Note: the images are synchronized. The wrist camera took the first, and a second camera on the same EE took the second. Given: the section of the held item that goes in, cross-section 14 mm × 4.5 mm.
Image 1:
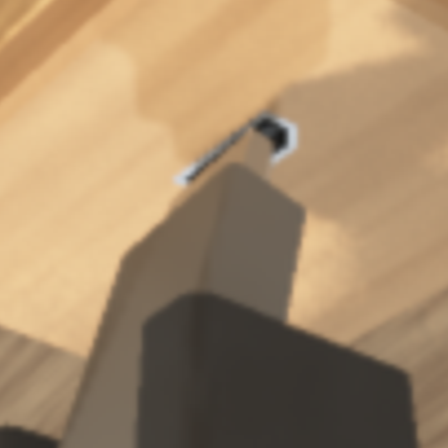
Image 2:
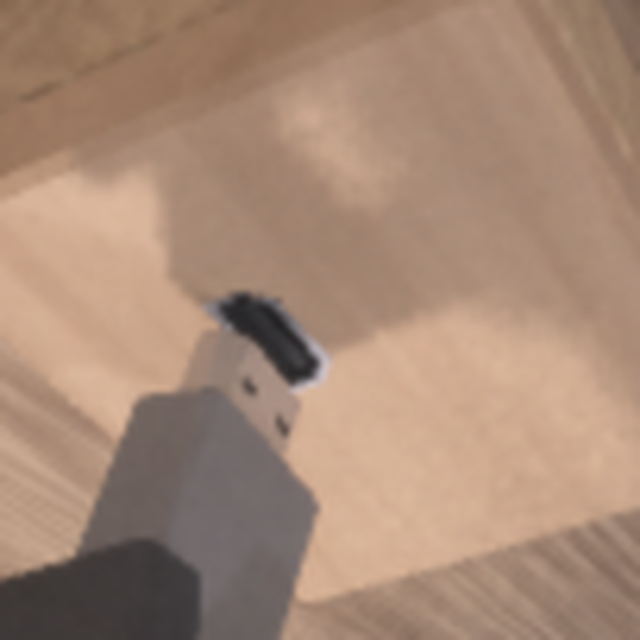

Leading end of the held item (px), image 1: (227, 175)
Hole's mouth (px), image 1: (241, 157)
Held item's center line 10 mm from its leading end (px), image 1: (210, 240)
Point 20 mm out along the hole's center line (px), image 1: (237, 324)
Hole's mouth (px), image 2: (275, 341)
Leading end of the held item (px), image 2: (258, 372)
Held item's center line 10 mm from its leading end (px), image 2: (228, 459)
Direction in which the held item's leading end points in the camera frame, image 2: [0.28, -0.74, 0.62]
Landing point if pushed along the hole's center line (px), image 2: (258, 346)
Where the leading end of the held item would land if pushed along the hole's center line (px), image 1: (228, 150)
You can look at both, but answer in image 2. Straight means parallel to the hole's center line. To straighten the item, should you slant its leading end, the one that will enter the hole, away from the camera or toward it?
away
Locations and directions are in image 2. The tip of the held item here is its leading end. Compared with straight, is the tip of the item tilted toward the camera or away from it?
The tip is tilted 3° toward the camera.
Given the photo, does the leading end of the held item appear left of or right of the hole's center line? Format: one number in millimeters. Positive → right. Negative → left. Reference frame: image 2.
-2
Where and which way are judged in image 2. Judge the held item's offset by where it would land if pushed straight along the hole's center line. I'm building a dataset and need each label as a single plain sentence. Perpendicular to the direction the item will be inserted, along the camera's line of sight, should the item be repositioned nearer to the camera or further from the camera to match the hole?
It should be repositioned nearer to the camera.
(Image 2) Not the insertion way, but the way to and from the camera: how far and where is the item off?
1 mm too far from the camera
